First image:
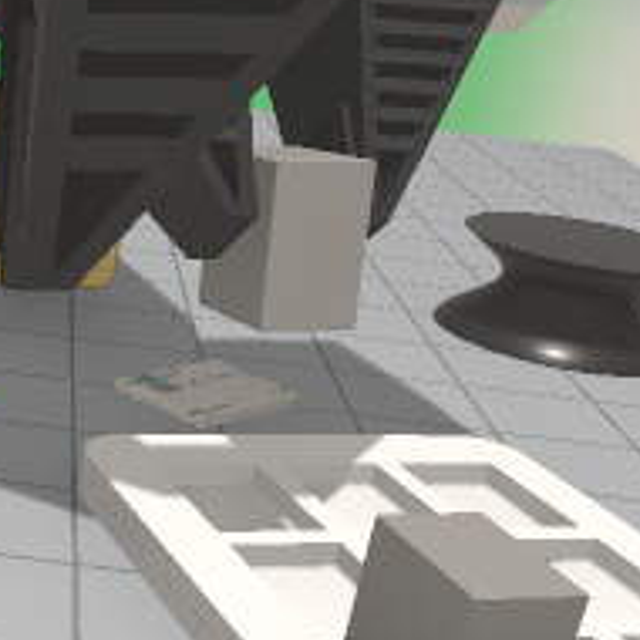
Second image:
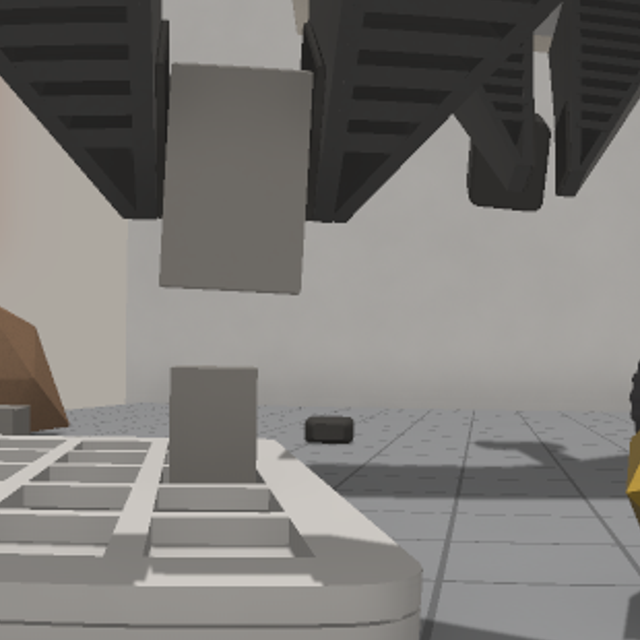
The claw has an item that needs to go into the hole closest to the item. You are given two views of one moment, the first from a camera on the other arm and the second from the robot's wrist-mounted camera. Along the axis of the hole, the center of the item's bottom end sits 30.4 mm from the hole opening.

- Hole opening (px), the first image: (237, 496)
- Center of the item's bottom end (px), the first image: (273, 316)
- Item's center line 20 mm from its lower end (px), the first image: (287, 185)
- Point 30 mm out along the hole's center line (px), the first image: (275, 320)
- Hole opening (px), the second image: (224, 535)
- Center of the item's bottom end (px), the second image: (226, 286)
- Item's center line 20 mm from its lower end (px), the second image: (236, 122)
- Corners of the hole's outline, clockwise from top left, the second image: (151, 516), (289, 517), (315, 557), (142, 556)
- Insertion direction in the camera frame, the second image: [-0.01, 1.00, 0.01]
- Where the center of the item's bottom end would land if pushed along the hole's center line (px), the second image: (223, 536)
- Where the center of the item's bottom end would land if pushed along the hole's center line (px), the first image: (236, 493)
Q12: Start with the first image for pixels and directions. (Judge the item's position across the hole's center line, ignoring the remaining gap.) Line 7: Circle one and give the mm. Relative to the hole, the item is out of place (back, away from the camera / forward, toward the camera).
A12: Back, away from the camera, 1 mm
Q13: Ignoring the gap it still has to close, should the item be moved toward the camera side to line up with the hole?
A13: Yes
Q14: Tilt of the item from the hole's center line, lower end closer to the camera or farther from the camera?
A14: Closer
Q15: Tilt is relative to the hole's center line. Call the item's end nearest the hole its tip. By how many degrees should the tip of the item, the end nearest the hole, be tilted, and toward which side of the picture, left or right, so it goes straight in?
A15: 6° to the left
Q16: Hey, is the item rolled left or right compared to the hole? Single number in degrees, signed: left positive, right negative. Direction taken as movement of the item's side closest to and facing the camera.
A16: 1
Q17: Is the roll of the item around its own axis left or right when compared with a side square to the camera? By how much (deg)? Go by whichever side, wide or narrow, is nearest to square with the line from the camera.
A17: Right, 27°
